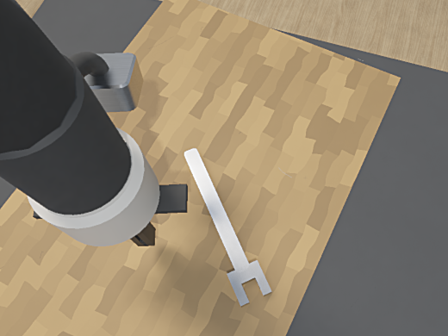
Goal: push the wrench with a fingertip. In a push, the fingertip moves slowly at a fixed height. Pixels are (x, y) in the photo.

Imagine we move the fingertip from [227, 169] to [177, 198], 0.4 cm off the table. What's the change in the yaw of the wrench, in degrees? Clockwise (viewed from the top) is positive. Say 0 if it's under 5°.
-28
